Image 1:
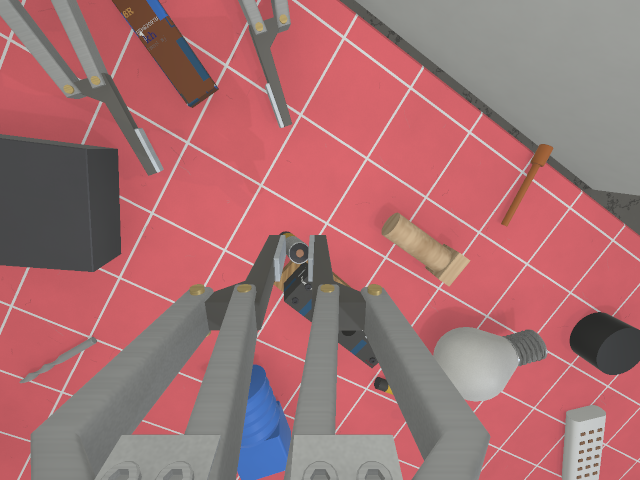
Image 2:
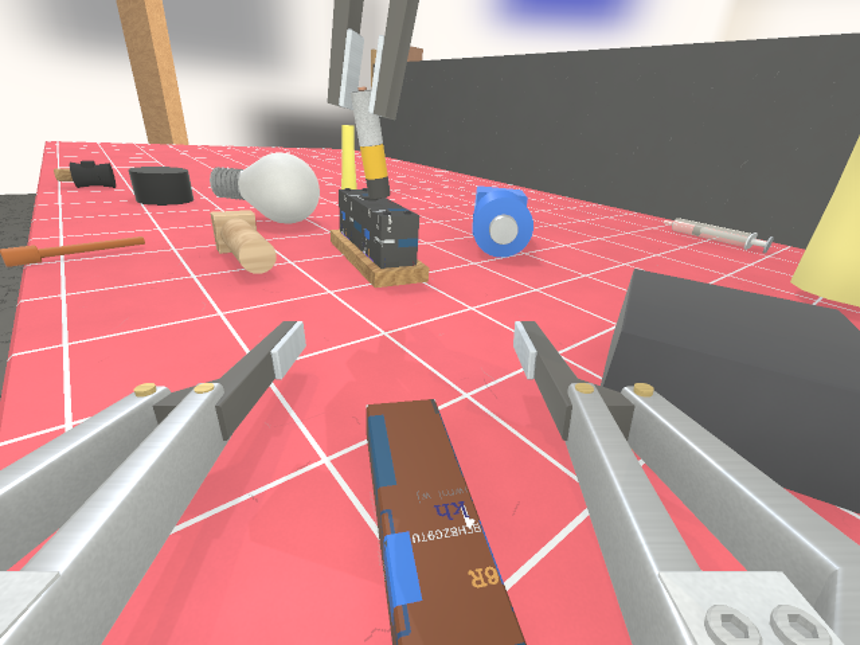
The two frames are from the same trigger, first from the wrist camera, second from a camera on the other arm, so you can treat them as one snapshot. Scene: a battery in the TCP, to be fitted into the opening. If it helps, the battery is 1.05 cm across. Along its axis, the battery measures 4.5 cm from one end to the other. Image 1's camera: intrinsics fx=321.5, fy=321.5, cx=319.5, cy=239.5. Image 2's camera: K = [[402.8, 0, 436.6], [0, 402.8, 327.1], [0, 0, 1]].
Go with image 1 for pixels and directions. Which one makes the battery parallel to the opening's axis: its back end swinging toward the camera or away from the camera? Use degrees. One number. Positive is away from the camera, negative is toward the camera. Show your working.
If it were straight, the battery would be seen about 16° from end-on
It's seen about 12° from end-on
Its back end leans 16 - 12 = 4° toward the camera, so its tip points away from the camera
So: 4
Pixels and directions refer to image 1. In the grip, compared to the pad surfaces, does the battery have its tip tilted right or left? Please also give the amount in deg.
left, 14°
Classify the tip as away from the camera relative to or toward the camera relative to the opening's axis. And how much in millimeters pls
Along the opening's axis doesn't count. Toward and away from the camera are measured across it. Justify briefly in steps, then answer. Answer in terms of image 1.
Image 1: tip at [285, 239], opening at [348, 329]
Image 2: tip at [379, 196], opening at [370, 199]
Let g be the gap along the axis, d the offset away from image 1's camera, and s the offset to the right in image 1
s ≈ -24.1 mm
In image 1 it looks -60.8 mm out along the axis: 0.55 g + 0.83 d + 0.08 s = -60.8
In image 2 it looks 1.5 mm out along the axis: 0.98 g + 0.17 d + 0.04 s = 1.5
Solving: g = 16.7 mm, d = -82.0 mm
So: toward, 82.0 mm
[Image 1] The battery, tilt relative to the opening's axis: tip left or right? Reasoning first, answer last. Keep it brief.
Tip at [285, 239]
30 mm back along its center line: [294, 248]
If it were straight, that would be at [286, 255]
The difference has a component of 9.7 px right
At about 1.97 px/mm, that's 9.7 / 1.97 = 4.9 mm
Its back end leans asin(4.9 / 30) = 9° that way, so its tip points left
So: left
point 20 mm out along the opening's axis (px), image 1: [355, 345]
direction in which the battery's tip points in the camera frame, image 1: [-0.25, -0.14, 0.96]
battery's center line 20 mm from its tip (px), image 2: [372, 151]
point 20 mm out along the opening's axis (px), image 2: [370, 167]
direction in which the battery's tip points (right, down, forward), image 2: [0.09, 0.85, 0.52]
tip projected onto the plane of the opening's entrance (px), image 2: [379, 231]
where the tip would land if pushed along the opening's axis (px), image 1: [285, 232]
